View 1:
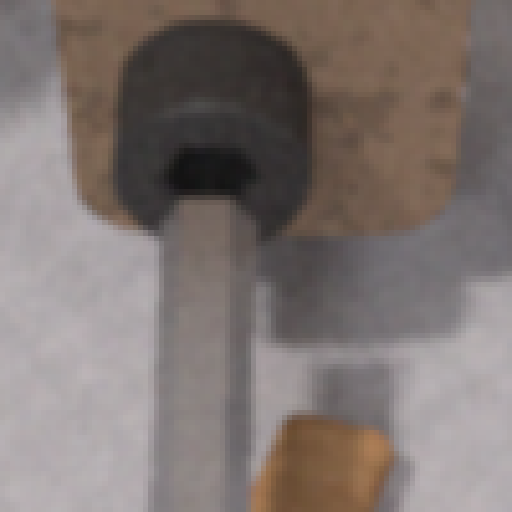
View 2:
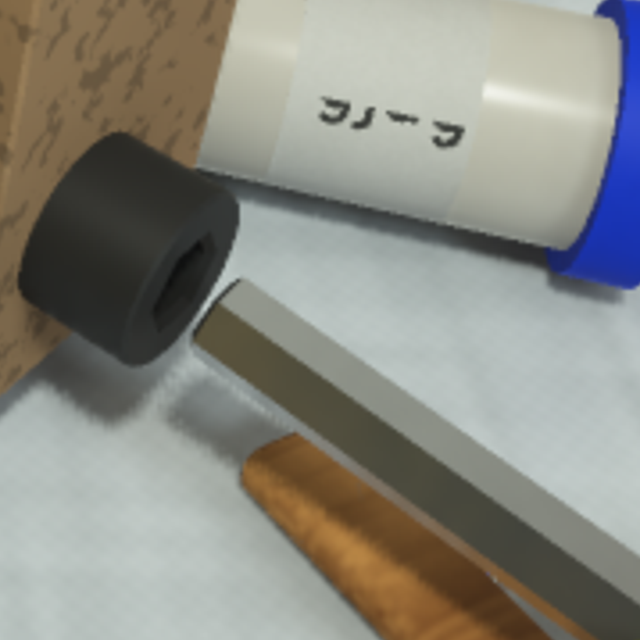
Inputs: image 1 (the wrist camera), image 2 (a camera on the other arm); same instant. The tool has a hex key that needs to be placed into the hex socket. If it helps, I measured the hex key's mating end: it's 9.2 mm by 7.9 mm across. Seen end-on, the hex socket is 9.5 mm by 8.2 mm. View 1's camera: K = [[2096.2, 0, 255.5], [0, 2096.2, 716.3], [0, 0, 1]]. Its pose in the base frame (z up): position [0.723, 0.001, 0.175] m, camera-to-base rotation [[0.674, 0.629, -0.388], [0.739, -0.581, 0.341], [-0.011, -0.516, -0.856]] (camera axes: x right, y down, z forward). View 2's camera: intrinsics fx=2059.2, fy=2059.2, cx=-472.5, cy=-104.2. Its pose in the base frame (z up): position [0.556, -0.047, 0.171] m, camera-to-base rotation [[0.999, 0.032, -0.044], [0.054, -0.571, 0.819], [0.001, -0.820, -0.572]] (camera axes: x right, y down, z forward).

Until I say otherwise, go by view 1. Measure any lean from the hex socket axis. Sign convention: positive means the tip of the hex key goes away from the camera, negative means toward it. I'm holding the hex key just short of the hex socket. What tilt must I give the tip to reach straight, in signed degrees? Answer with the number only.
7

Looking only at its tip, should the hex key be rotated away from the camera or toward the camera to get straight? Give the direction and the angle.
Away from the camera, 7°

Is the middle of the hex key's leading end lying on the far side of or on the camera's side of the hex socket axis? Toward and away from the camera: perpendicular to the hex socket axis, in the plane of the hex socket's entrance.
far side

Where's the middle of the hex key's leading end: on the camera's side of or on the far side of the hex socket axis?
far side

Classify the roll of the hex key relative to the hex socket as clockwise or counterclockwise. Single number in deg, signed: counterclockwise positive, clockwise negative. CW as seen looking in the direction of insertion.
0

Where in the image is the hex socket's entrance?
(210, 183)

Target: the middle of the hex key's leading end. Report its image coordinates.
(208, 220)

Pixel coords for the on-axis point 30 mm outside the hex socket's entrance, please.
(200, 429)

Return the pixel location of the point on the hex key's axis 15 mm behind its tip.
(204, 353)

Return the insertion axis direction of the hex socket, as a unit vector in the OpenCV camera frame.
[0.02, -0.86, 0.52]

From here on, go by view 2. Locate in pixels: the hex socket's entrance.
(184, 282)

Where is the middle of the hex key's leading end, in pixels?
(213, 313)

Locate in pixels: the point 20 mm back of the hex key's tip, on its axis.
(405, 451)

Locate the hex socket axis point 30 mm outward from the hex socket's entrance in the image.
(489, 466)

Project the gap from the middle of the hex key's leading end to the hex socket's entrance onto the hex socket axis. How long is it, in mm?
3.5 mm

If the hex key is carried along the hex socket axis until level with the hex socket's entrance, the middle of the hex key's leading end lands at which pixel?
(181, 293)

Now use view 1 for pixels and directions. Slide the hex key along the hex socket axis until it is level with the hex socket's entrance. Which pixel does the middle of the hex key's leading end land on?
(210, 194)

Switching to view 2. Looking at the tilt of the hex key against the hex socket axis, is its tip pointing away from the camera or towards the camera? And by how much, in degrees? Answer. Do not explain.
towards, 5°

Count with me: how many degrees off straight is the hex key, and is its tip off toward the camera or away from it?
5 degrees, toward the camera.
